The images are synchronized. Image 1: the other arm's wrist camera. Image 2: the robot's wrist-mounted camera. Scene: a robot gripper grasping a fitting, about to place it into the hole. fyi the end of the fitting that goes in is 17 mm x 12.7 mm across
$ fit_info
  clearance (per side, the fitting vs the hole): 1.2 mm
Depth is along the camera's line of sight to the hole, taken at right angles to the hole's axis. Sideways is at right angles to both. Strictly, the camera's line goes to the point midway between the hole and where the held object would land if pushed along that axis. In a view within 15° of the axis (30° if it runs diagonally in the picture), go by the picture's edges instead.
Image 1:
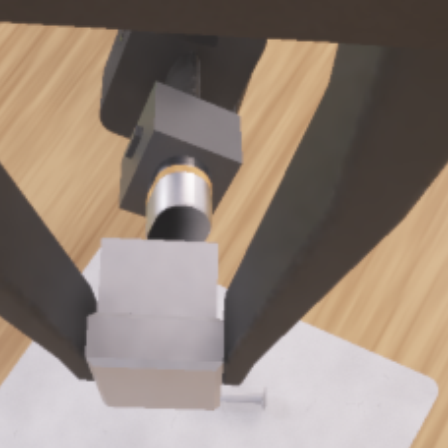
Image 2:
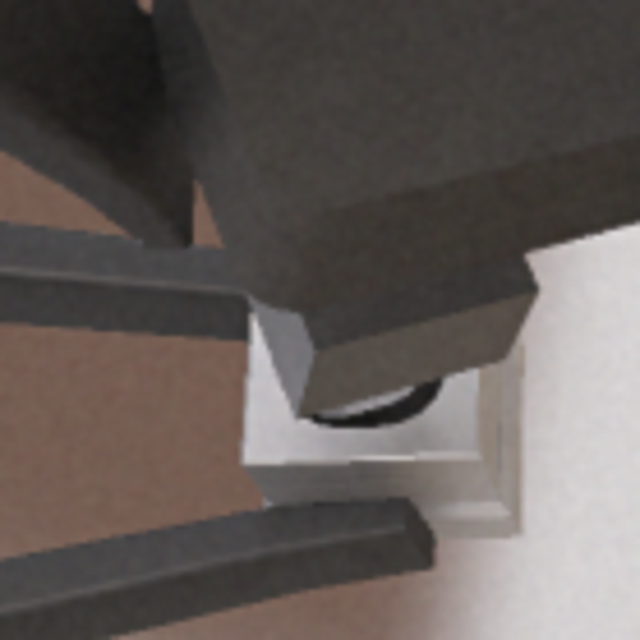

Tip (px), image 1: (178, 233)
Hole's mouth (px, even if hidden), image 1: (163, 269)
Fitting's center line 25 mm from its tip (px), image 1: (179, 157)
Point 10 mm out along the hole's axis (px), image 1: (165, 226)
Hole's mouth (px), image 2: (364, 366)
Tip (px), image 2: (348, 361)
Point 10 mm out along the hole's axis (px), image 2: (346, 331)
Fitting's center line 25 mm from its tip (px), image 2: (382, 259)
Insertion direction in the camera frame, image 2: [0.03, 0.38, 0.93]
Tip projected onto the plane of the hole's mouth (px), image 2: (363, 390)
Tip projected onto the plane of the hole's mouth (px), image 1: (177, 270)
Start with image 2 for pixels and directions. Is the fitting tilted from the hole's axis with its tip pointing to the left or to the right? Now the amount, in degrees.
Left, 18 degrees
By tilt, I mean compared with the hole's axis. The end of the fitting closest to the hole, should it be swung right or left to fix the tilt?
It should be swung right.
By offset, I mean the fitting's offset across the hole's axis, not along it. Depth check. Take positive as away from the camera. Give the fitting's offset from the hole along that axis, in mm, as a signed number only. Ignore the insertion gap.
-2.7
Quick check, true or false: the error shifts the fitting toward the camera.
True
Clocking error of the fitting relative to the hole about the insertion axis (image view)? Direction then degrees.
CCW 23 deg
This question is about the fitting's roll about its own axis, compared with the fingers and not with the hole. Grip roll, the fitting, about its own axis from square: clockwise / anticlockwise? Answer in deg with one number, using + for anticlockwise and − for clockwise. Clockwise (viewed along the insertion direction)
23
